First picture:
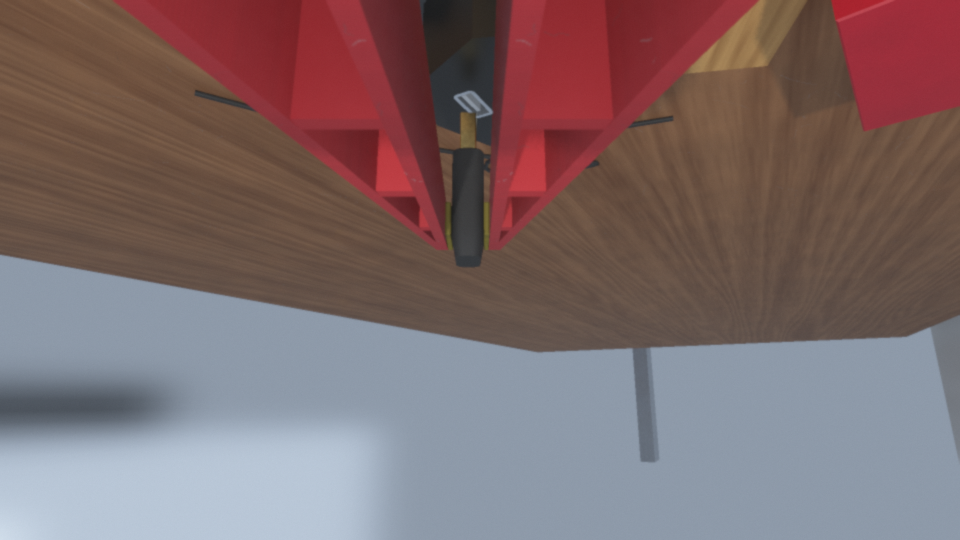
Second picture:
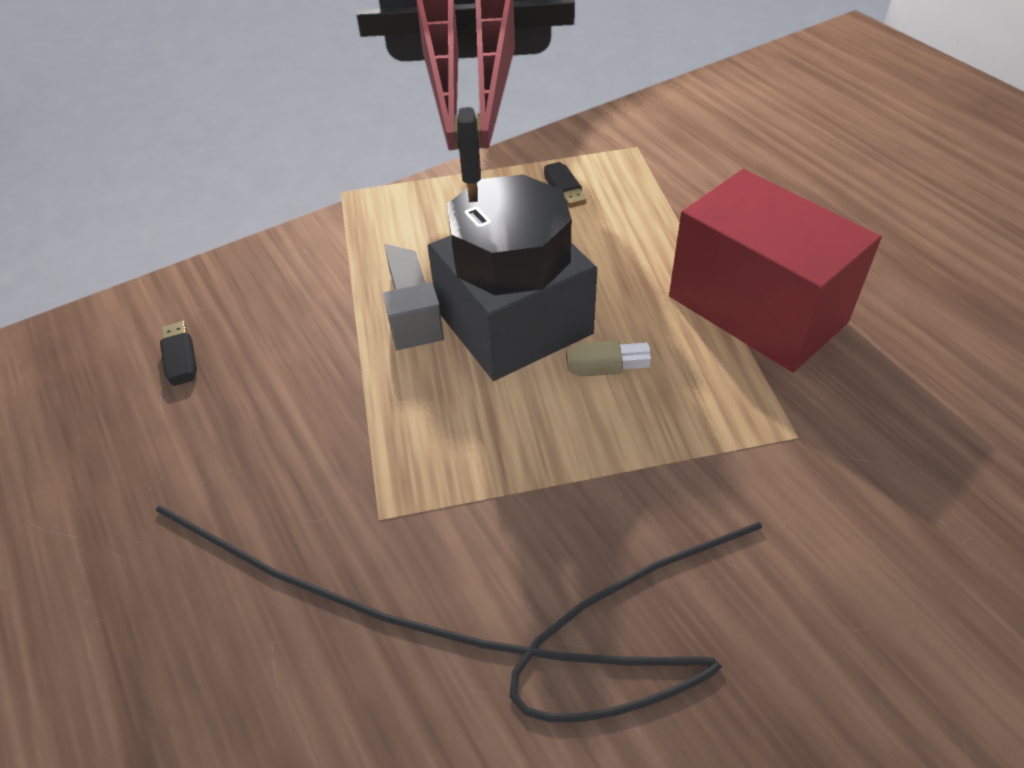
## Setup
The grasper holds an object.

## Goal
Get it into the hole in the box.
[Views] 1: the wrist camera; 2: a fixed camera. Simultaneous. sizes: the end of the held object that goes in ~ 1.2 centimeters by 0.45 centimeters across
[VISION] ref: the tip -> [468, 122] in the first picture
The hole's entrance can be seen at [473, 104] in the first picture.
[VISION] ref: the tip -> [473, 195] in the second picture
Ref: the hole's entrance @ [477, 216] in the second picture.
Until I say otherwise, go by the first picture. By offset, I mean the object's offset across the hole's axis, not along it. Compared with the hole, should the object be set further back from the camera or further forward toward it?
Further back
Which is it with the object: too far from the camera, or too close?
Too close to the camera, 5.0 mm.
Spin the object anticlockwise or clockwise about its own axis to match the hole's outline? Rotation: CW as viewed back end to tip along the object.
anticlockwise
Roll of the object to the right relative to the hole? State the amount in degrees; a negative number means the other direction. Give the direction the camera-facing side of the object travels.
29
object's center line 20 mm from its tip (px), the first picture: [468, 185]
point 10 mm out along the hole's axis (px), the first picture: [473, 134]
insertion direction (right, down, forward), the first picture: [0.00, -0.97, 0.24]
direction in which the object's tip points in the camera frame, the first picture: [0.00, -0.97, 0.24]
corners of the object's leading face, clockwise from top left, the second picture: [468, 187], [477, 187], [478, 202], [468, 203]
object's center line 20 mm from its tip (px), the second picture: [470, 159]
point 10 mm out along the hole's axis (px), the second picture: [476, 199]
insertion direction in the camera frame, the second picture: [0.04, 0.65, 0.76]
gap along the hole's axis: 9.0 mm
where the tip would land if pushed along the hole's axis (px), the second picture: [474, 210]
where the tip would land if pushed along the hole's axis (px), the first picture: [468, 95]
